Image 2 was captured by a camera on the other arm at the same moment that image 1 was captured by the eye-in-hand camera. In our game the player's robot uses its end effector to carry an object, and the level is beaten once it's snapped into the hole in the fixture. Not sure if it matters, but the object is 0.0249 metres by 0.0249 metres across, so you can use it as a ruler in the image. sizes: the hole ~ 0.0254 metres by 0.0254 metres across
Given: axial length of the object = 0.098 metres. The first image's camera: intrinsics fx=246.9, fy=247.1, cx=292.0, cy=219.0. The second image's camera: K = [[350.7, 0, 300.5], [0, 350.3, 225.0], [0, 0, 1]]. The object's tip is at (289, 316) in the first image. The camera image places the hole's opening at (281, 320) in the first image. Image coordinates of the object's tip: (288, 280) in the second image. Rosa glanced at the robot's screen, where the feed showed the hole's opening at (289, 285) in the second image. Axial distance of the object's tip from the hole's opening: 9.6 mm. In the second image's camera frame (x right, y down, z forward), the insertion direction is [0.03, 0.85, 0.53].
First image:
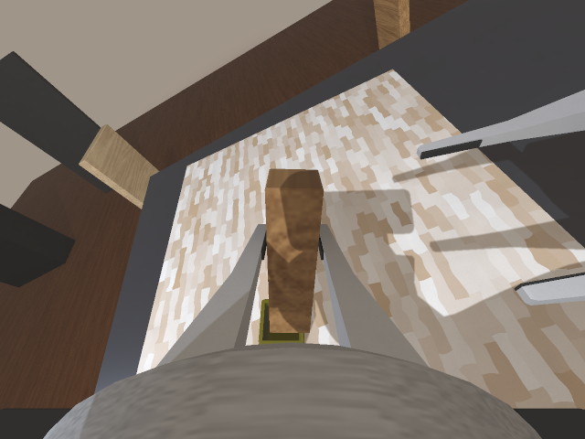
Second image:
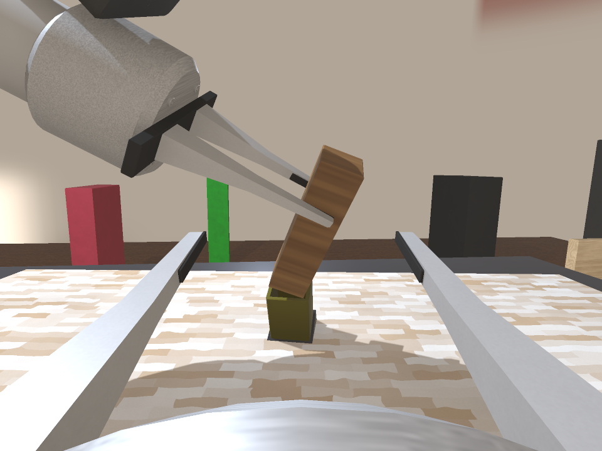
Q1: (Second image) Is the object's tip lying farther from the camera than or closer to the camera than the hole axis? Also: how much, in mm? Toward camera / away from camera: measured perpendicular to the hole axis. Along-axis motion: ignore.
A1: closer, 5.6 mm

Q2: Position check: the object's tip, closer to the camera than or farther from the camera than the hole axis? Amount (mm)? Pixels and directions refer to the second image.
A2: closer, 5.6 mm

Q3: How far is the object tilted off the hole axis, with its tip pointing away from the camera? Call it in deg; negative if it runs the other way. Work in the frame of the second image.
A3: 5.7

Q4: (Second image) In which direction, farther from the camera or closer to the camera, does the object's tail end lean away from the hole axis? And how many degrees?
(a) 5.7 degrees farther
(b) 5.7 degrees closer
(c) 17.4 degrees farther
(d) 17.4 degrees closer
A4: b
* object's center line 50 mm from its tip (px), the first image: (291, 258)
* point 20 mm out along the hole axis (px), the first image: (280, 311)
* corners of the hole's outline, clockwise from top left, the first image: (264, 302), (299, 302), (300, 340), (262, 340)
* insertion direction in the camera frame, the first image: [0.00, 0.61, 0.79]
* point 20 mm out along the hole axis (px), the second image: (288, 264)
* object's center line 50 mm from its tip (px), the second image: (312, 226)
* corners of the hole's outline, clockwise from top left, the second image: (276, 273), (308, 275), (305, 298), (269, 296)
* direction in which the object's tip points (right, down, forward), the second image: [-0.33, 0.77, 0.55]
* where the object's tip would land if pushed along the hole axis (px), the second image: (288, 290)
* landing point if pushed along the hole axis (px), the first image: (289, 320)
